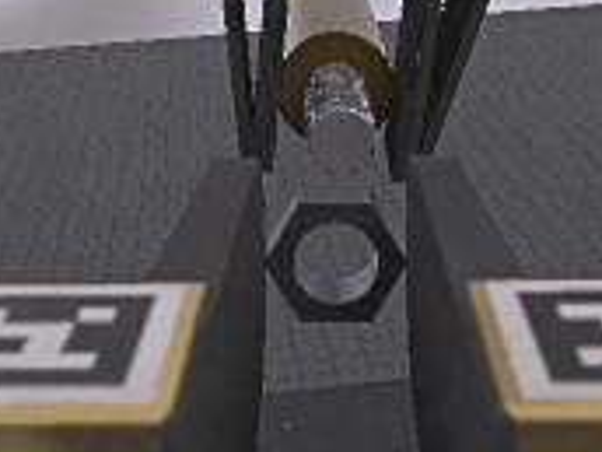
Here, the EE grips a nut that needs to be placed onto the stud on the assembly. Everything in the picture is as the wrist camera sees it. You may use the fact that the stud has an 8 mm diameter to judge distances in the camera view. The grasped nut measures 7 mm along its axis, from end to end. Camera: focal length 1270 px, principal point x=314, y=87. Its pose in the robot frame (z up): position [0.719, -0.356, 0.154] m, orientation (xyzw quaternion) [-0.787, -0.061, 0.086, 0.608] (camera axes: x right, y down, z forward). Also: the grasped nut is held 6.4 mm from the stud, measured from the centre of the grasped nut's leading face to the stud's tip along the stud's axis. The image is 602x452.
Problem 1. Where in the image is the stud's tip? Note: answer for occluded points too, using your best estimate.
x=341, y=141
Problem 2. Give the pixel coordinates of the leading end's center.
x=335, y=241
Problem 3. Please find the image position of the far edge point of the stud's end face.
x=345, y=174
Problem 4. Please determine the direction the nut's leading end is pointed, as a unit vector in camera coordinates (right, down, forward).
[0.01, -0.21, 0.98]
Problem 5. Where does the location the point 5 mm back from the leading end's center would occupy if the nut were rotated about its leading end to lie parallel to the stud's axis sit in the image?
x=337, y=259
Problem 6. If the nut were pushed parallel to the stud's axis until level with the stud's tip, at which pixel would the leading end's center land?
x=333, y=220
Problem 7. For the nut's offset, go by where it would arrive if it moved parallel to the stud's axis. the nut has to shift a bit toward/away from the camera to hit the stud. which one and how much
toward, 9.1 mm
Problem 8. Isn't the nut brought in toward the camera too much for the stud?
No
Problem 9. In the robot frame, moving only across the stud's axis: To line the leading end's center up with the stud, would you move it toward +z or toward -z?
+z
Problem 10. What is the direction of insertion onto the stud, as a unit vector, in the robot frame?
[-0.22, 0.98, 0.02]
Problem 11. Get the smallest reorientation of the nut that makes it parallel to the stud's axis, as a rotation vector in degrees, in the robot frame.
[3, 1, 2]
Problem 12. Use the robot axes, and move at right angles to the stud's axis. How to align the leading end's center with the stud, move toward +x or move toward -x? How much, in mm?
+x, 1.5 mm
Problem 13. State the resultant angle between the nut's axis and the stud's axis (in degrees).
3°
